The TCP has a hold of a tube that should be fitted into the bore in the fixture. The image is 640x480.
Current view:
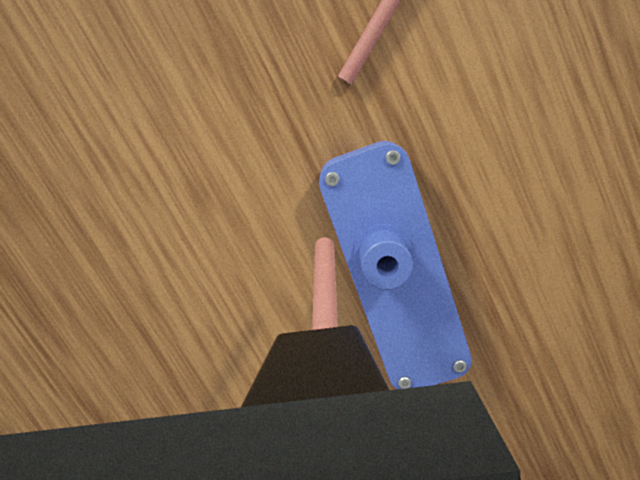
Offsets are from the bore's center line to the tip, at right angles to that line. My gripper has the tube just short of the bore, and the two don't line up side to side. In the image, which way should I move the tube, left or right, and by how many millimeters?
Right, 19 mm

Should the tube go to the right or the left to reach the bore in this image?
The right

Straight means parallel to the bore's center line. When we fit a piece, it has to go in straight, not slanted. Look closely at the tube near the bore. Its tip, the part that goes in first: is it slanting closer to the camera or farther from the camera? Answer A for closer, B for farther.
A

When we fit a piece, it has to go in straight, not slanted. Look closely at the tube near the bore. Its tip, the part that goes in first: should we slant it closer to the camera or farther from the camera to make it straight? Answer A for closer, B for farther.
B

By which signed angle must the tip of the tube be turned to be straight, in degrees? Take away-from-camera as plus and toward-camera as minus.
+10°

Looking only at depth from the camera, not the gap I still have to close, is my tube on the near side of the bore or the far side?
It's on the near side.

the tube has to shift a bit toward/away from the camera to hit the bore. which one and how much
away, 13 mm
